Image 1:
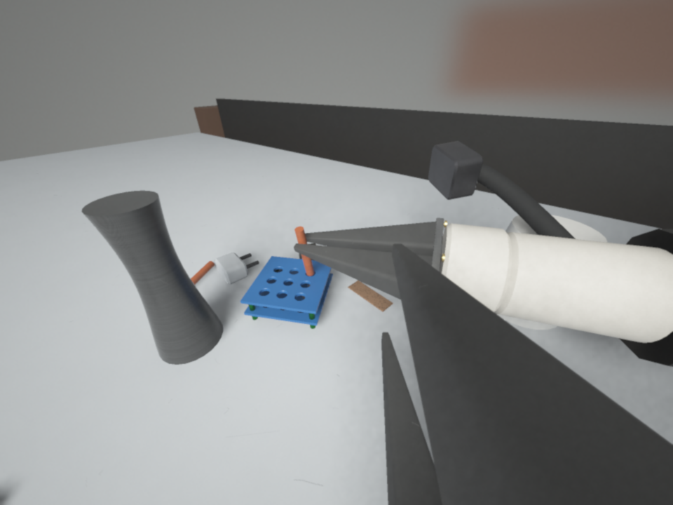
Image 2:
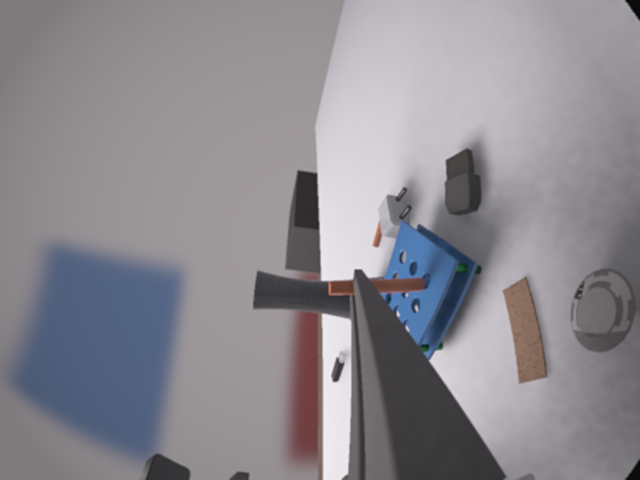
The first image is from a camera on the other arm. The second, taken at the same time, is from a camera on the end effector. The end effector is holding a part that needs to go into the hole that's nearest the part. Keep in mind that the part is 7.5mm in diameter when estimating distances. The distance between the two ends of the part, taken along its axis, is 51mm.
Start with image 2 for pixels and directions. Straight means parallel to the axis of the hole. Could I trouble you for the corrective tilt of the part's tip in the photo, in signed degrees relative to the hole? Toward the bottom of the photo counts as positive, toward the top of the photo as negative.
+6°

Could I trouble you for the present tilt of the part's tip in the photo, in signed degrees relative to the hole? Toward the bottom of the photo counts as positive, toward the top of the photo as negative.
-6°

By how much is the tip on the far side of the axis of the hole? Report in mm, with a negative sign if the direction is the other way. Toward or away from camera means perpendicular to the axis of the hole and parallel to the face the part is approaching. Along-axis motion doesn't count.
0.3

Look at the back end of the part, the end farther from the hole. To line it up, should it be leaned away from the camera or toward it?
Toward it

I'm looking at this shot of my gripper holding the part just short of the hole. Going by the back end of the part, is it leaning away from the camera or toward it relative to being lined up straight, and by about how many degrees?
Away from the camera, 8°
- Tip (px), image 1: (310, 272)
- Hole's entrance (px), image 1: (310, 273)
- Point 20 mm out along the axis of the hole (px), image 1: (308, 255)
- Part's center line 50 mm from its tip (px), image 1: (299, 230)
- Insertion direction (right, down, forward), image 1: [0.01, 0.83, 0.56]
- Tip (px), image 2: (421, 284)
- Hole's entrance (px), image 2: (425, 280)
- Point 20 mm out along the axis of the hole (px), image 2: (394, 278)
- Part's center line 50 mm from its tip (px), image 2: (331, 287)
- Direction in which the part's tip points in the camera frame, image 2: [1.00, 0.00, 0.00]
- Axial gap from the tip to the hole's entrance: 1.9 mm
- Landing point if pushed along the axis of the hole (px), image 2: (424, 284)
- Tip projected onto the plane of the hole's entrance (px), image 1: (310, 274)
